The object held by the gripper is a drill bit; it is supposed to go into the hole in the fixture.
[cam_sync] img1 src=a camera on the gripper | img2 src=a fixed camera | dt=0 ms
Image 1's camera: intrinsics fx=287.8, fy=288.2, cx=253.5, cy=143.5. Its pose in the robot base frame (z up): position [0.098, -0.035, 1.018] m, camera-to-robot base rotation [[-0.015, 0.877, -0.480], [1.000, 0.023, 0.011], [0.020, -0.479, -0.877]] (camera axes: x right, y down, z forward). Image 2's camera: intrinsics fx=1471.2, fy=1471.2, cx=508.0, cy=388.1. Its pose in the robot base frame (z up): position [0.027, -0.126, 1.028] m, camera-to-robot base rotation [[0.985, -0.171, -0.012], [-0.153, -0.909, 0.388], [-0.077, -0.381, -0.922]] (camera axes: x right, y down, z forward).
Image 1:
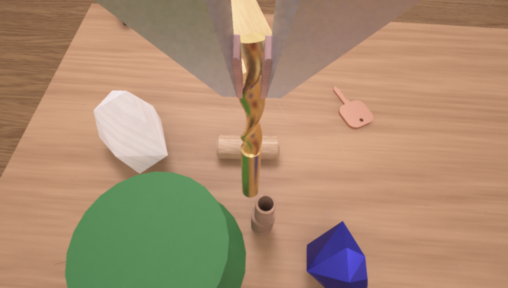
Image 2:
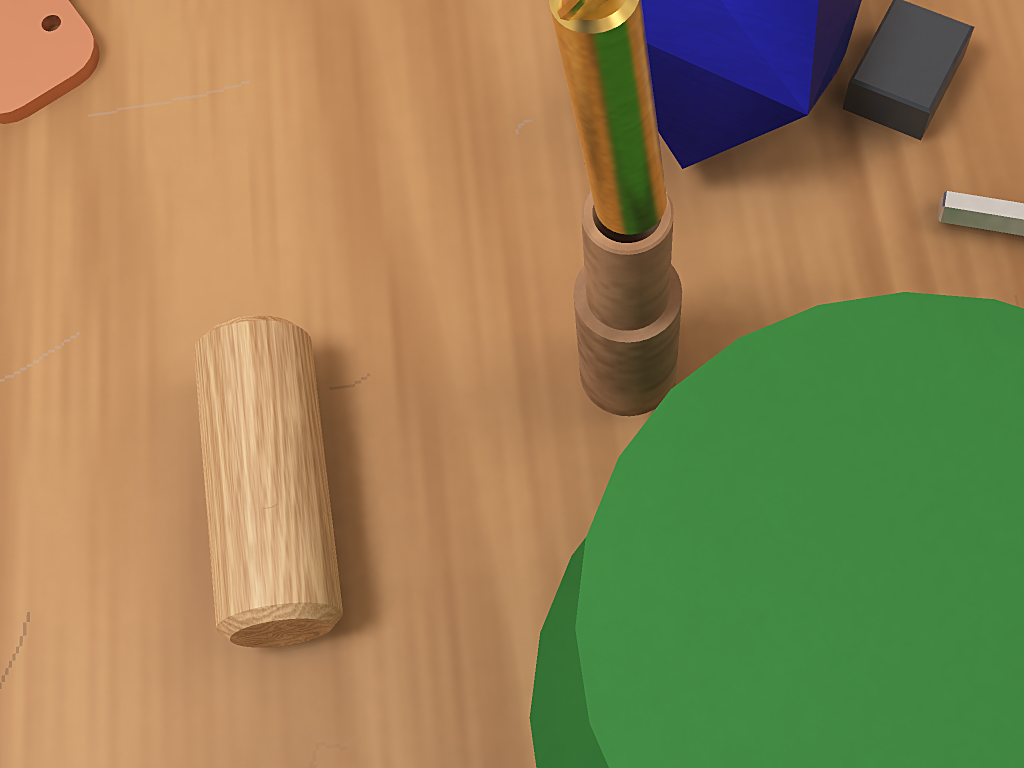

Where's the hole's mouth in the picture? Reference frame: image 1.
x=265, y=203

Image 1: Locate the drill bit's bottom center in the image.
x=250, y=190

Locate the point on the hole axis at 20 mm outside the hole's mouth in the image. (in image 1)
x=267, y=192

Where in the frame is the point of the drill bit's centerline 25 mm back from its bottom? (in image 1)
x=250, y=169

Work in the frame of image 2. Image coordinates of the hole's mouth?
x=627, y=212

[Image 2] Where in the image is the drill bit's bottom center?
x=631, y=205

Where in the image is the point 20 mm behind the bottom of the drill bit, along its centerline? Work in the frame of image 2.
x=616, y=122

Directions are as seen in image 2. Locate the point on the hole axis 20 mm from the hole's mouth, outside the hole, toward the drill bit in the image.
x=626, y=136

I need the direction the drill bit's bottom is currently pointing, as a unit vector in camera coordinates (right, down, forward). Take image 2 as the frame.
[0.16, 0.36, 0.92]

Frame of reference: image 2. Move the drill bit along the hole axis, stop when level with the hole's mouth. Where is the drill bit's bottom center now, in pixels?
x=631, y=274

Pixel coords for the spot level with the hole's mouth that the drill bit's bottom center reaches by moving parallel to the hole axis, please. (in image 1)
x=249, y=201

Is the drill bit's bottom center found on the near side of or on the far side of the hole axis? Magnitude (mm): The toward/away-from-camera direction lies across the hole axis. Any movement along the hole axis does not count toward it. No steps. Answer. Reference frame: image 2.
near side, 9.9 mm

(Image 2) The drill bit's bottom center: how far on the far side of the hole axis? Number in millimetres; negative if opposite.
-9.9

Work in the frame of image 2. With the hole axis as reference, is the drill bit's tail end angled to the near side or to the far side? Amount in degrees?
near side, 1°

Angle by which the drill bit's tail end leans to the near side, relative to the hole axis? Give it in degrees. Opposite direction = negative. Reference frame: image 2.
+1
